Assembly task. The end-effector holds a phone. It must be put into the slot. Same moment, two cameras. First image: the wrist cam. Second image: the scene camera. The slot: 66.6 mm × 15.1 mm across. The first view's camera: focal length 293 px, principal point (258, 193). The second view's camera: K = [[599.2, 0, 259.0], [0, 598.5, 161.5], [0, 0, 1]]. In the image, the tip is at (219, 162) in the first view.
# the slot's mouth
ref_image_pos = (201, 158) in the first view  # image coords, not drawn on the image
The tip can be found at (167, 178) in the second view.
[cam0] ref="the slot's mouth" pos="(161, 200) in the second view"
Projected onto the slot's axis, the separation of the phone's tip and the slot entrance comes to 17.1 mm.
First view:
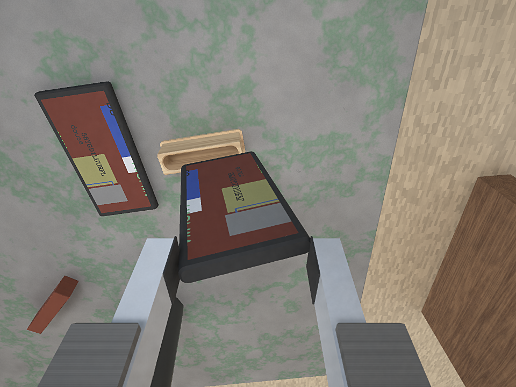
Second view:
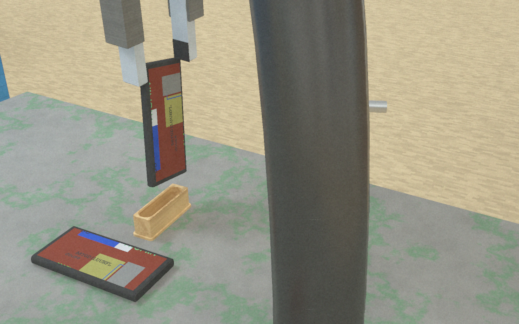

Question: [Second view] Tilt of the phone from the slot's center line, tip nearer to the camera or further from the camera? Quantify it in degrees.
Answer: nearer, 11.2°

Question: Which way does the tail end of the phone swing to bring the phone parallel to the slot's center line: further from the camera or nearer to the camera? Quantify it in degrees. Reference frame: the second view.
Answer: nearer, 11.2°

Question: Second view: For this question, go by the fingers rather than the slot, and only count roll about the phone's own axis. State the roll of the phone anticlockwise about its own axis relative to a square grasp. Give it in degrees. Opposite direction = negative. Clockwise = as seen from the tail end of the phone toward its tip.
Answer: +7.5

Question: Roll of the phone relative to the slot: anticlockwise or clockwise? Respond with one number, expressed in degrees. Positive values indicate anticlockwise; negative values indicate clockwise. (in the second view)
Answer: -1.5

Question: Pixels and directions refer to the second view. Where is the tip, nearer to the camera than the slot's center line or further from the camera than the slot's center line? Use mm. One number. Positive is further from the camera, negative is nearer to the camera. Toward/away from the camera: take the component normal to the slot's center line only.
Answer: +15.1

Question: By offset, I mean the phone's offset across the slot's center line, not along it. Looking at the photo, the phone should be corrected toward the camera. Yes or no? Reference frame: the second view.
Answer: Yes

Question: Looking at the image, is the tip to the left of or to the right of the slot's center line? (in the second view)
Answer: right

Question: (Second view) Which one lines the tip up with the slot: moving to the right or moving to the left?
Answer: left
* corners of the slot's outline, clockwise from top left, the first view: (160, 157), (237, 145), (240, 160), (166, 172)
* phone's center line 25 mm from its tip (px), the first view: (222, 174)
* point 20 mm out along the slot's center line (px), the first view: (198, 170)
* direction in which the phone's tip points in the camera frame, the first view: [-0.22, -0.44, 0.87]
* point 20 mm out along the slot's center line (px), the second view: (159, 184)
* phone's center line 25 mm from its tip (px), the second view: (166, 156)
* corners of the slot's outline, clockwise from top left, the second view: (136, 214), (173, 185), (184, 187), (148, 218)
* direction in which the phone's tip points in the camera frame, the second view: [0.02, 0.96, 0.29]
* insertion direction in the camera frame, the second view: [0.01, 0.88, 0.47]
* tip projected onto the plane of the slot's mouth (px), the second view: (169, 192)
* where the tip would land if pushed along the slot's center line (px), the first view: (220, 153)
